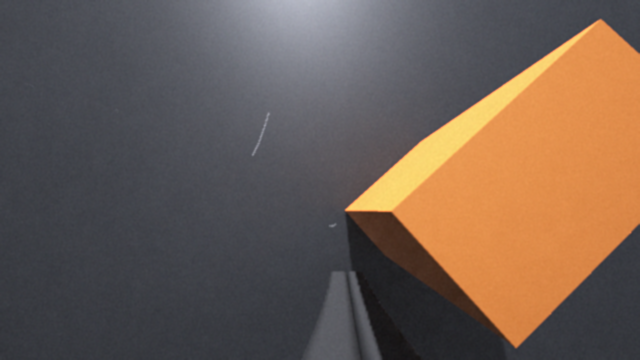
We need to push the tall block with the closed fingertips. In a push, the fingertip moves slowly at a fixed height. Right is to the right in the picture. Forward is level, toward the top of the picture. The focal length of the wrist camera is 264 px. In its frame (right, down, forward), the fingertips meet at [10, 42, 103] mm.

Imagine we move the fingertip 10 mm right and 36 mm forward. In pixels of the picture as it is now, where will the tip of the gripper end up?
[370, 196]

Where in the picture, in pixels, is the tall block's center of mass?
[443, 190]

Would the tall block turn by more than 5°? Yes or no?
Yes
